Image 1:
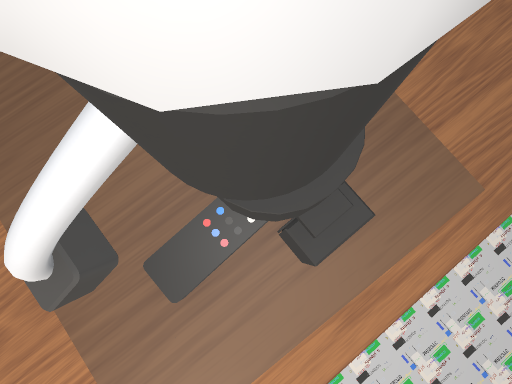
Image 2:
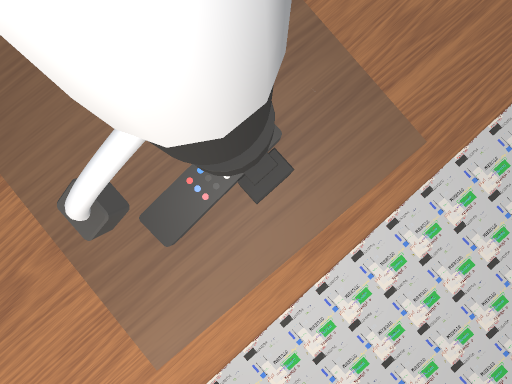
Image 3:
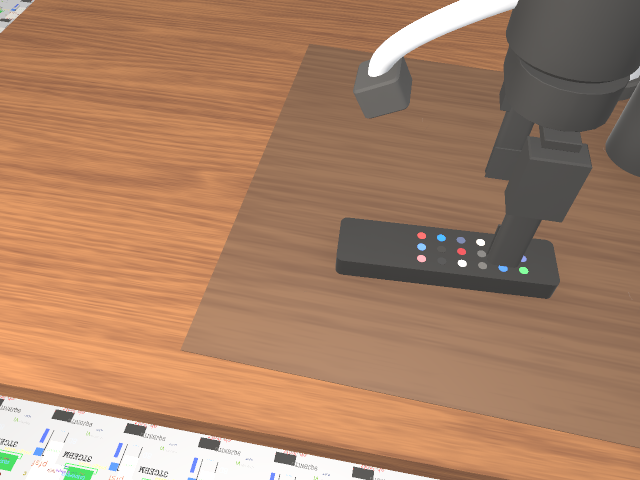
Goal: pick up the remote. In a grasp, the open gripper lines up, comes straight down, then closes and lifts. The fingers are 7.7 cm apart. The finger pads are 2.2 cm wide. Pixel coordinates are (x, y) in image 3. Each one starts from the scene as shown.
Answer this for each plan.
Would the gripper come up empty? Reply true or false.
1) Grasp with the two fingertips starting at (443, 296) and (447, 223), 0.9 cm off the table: false
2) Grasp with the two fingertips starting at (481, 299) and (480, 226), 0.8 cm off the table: false
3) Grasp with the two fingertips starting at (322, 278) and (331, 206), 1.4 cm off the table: true
